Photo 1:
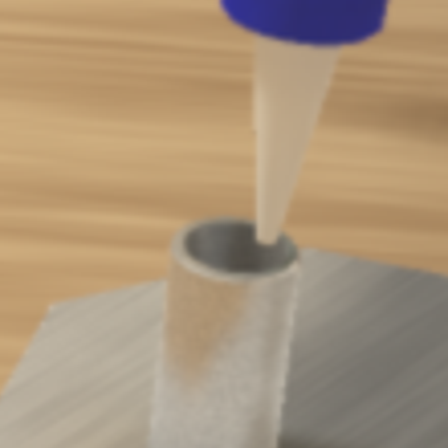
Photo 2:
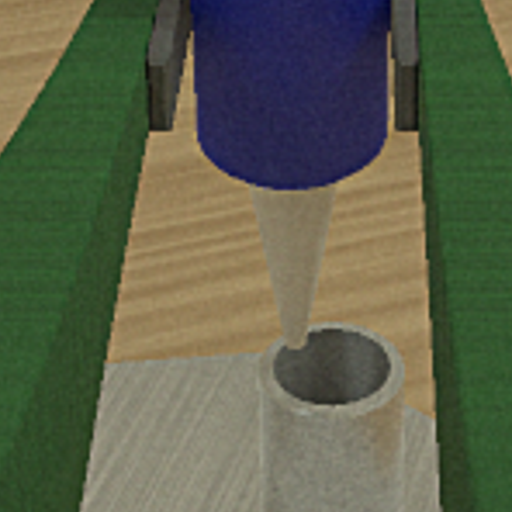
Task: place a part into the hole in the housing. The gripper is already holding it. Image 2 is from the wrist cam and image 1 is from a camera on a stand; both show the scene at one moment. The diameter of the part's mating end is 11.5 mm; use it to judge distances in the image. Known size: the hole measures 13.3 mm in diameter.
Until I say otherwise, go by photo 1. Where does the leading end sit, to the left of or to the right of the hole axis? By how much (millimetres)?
4 mm right
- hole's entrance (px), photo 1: x=235, y=247

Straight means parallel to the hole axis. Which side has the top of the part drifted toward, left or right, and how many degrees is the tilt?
Right, 2°

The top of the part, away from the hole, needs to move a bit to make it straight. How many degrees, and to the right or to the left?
2° to the left

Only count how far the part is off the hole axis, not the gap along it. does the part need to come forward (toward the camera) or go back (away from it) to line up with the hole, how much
back, 2 mm
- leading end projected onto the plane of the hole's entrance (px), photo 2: x=295, y=360
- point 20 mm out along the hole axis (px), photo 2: x=330, y=213
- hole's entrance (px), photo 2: x=331, y=365
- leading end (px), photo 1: x=266, y=240

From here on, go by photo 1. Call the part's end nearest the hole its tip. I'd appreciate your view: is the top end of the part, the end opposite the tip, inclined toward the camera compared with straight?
No

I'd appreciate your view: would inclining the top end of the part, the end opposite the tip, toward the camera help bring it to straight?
Yes
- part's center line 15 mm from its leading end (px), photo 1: x=283, y=129
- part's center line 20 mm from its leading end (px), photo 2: x=293, y=203
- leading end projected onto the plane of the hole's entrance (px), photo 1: x=264, y=258
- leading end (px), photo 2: x=295, y=342

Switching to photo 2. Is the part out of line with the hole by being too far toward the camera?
No

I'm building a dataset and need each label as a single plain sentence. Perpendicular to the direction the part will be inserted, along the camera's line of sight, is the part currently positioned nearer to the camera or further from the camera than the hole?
It is positioned further from the camera.

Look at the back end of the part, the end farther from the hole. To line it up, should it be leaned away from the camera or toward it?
Away

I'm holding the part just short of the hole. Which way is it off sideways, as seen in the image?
Left.
